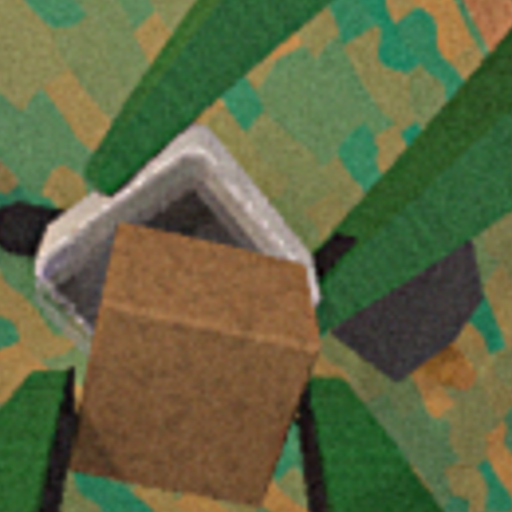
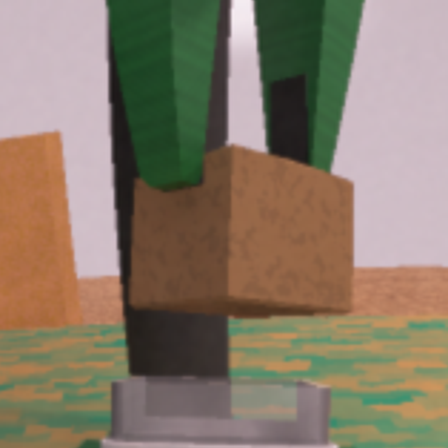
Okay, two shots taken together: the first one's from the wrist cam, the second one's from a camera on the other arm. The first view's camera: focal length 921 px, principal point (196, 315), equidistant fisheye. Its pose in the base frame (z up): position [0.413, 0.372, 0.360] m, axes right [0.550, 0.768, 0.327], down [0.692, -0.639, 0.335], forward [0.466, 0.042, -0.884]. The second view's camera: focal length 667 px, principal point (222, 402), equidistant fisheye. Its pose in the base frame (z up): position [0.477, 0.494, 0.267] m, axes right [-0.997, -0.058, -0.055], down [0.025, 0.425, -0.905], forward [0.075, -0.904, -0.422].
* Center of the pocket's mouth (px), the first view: (176, 311)
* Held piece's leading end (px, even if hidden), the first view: (190, 321)
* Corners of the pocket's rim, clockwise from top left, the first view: (43, 296), (193, 188), (307, 326), (162, 417)
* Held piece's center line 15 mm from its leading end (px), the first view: (188, 372)
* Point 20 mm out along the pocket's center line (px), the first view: (173, 375)
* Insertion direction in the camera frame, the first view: [0.01, -0.51, 0.86]
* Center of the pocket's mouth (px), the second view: (221, 380)
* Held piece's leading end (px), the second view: (239, 310)
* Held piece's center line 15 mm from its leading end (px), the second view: (241, 230)
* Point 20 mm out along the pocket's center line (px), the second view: (223, 276)
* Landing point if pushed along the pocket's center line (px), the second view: (237, 382)
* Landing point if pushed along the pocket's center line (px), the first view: (191, 282)
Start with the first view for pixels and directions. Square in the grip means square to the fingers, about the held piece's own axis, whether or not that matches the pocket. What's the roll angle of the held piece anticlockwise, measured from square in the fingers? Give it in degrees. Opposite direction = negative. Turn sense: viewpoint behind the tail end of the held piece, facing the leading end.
-12
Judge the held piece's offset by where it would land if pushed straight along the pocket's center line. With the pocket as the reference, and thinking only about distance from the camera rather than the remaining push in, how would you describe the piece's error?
Closer to the camera than the target
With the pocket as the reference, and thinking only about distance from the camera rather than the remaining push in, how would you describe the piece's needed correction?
Further from the camera
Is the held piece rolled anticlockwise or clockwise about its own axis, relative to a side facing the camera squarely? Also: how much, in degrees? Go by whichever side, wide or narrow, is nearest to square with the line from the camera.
12° clockwise
